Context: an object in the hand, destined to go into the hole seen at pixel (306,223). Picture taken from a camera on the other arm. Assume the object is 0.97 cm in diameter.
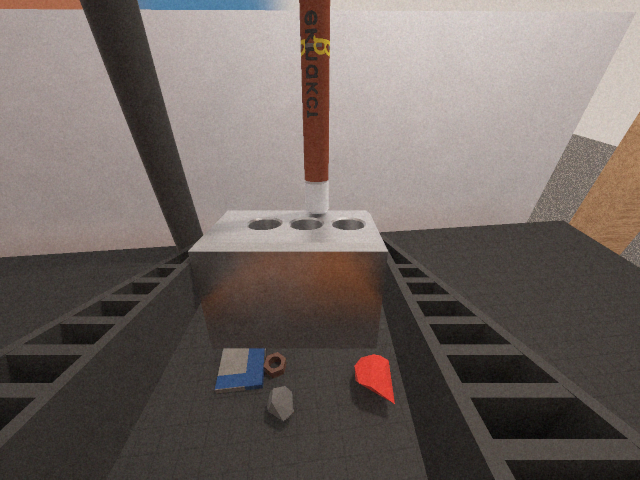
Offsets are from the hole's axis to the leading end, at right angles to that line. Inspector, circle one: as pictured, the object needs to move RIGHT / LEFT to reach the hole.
Left
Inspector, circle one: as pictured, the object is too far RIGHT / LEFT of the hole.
Right
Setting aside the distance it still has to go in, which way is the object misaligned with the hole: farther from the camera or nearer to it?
Farther
